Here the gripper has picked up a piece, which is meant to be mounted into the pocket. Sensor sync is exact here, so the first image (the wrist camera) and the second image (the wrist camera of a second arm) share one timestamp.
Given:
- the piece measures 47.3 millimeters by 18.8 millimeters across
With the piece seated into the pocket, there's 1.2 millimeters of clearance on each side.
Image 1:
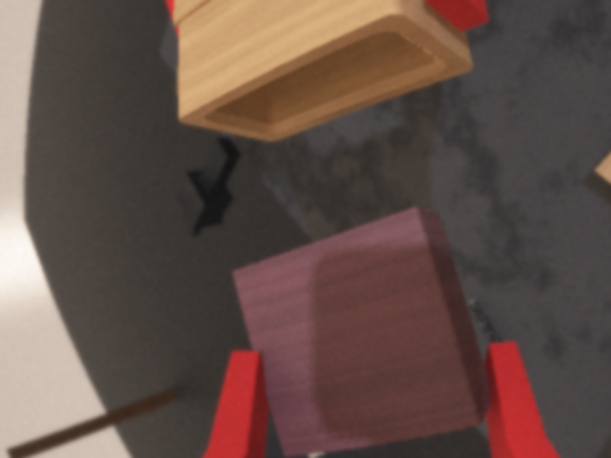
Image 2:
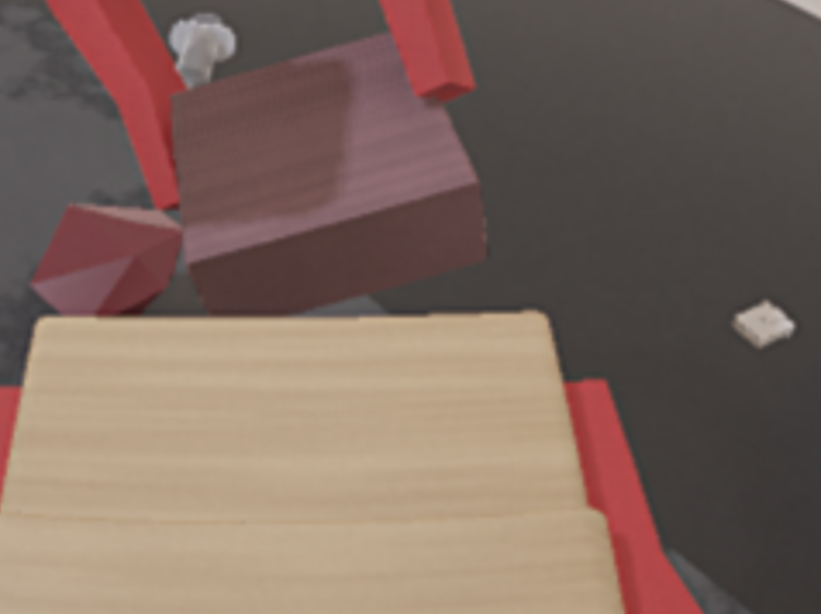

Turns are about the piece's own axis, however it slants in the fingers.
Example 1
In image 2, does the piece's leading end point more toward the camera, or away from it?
Toward
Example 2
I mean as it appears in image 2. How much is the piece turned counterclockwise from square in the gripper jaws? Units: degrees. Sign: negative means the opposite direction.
-22
